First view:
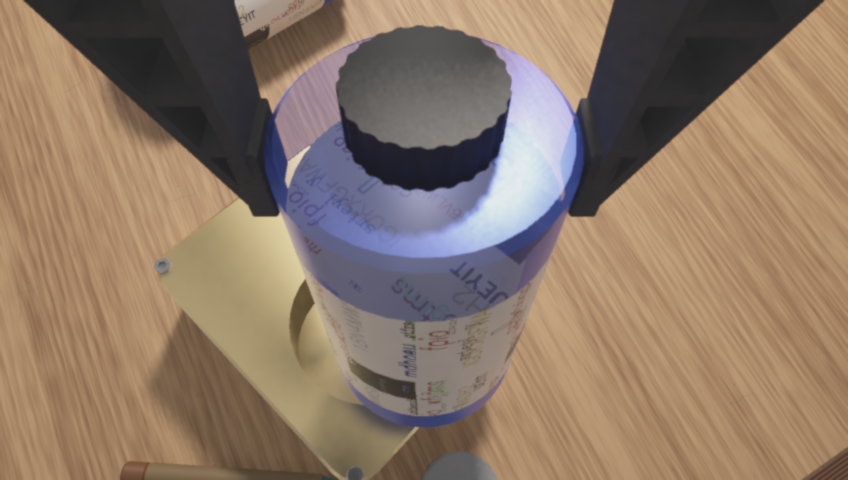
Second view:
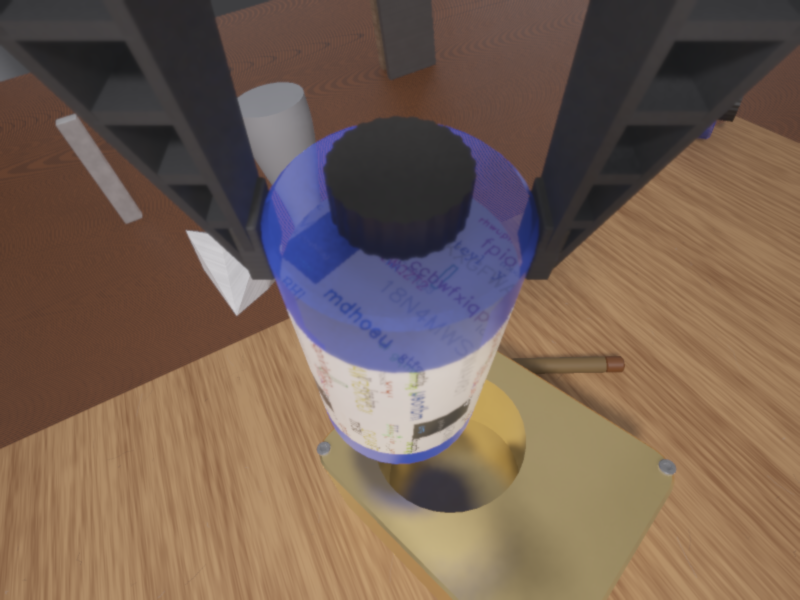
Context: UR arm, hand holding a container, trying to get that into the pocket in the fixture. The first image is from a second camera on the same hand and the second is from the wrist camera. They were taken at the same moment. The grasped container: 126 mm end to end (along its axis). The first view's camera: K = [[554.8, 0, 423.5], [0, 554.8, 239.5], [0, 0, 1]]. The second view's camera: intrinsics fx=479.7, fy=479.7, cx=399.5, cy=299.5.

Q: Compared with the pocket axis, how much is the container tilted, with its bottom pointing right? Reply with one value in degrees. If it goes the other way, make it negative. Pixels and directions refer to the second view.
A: -6
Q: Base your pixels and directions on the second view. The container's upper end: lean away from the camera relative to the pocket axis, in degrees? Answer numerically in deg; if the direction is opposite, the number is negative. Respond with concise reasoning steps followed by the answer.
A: Bottom at (399, 388)
50 mm back along its center line: (399, 334)
If it were straight, that would be at (381, 315)
The difference has a component of 20.2 px toward the camera
At about 2.19 px/mm, that's 20.2 / 2.19 = 9.2 mm
Its upper end leans asin(9.2 / 50) = 11° that way, so its bottom points away from the camera
Answer: -11
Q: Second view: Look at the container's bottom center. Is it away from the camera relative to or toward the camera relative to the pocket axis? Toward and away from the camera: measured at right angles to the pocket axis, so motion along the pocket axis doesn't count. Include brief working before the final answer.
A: The second view: bottom at (399, 388), pocket at (448, 434)
The first view: bottom at (424, 340), pocket at (372, 321)
Let g be the gap along the axis, d the offset away from the second view's camera, and s the offset to the right in the second view
s ≈ -17.2 mm
In the second view it looks 21.3 mm out along the axis: 0.44 g + 0.9 d + 0.08 s = 21.3
In the first view it looks -3.8 mm out along the axis: 0.24 g - 0.93 d - 0.27 s = -3.8
Solving: g = 21.6 mm, d = 14.6 mm
Answer: Away
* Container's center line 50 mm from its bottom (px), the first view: (424, 277)
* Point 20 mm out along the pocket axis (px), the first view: (374, 308)
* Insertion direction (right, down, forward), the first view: [-0.13, 0.38, 0.92]
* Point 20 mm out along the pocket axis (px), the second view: (445, 412)
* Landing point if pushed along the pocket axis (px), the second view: (406, 412)
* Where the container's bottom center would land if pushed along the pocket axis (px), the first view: (417, 351)
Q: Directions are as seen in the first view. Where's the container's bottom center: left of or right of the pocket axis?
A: Right
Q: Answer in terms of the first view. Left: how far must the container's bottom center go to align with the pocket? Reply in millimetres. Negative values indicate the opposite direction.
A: 19.0
